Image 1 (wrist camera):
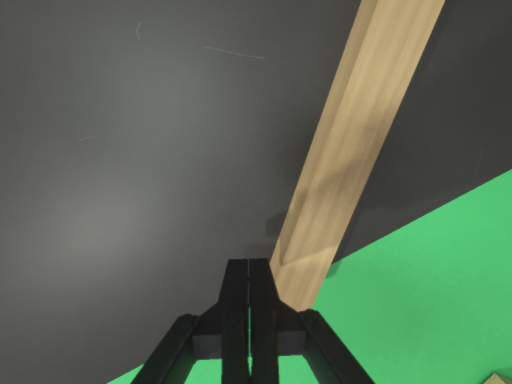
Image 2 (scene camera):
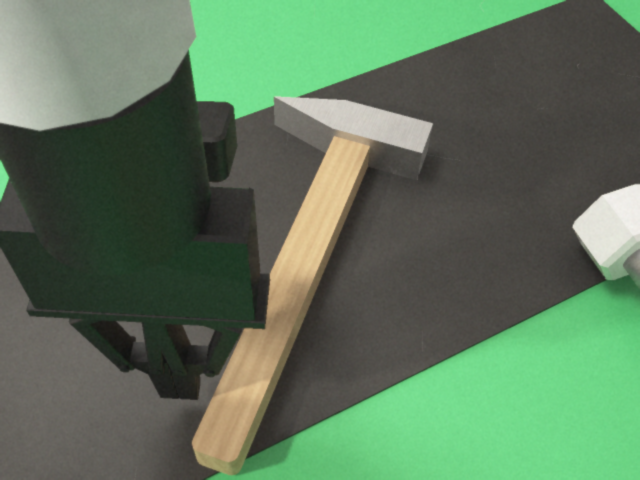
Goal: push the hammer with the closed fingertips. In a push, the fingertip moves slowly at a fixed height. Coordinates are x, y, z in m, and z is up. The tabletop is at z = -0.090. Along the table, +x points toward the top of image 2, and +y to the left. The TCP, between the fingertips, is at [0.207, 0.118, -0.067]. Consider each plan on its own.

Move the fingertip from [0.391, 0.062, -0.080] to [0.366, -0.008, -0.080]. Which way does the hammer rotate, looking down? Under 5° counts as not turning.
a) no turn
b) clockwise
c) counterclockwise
c

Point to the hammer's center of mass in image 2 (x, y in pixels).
[355, 151]

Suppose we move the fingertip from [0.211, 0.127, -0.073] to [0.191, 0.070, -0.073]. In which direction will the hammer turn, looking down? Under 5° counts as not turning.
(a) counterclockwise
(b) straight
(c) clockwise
a

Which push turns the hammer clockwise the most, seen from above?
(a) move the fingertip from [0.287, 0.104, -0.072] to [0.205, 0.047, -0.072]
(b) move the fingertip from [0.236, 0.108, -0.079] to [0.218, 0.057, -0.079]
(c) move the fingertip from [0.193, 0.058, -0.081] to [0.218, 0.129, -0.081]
(c)

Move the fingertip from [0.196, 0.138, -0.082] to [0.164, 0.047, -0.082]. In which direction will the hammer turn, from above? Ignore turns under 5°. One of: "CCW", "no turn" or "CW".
CCW

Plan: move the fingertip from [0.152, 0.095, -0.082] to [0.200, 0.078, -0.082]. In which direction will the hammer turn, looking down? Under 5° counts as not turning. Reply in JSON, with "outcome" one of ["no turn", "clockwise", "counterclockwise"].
{"outcome": "no turn"}
